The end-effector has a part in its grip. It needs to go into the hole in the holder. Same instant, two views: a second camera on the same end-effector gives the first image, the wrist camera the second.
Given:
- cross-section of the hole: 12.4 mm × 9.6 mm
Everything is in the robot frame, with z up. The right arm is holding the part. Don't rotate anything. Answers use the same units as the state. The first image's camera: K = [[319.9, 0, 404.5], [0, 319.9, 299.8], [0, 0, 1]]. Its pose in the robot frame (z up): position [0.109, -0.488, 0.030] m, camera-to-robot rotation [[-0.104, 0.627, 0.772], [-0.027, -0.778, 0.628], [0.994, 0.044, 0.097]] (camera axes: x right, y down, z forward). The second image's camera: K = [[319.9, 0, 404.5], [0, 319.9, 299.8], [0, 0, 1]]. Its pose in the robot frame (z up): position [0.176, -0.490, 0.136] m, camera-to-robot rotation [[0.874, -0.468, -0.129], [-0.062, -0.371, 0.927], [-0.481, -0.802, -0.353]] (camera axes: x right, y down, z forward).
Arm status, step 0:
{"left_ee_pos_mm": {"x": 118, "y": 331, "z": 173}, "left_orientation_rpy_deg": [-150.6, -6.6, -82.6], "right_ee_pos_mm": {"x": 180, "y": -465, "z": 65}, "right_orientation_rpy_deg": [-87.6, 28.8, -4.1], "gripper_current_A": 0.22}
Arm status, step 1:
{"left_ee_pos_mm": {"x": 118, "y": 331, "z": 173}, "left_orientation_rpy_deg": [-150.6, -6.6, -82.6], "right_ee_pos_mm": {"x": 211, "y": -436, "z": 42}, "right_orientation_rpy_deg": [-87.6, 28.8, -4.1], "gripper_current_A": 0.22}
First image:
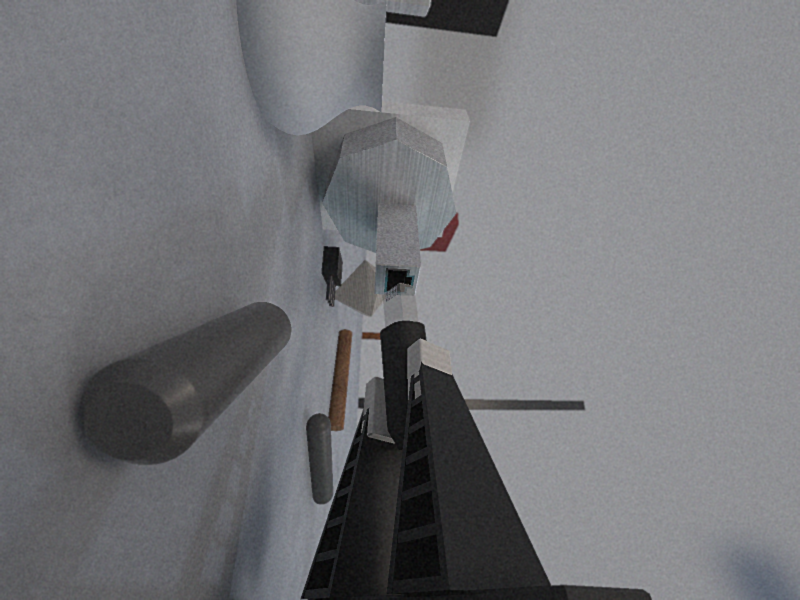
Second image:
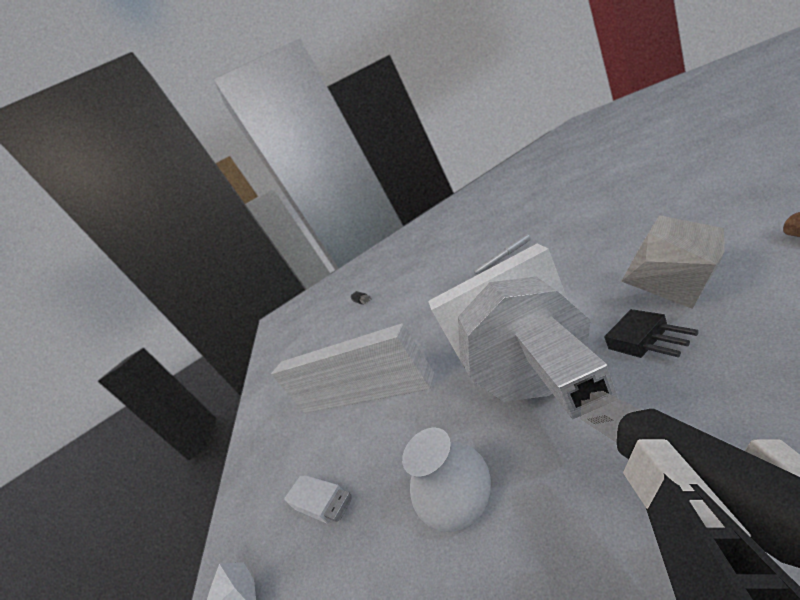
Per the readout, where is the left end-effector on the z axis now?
173
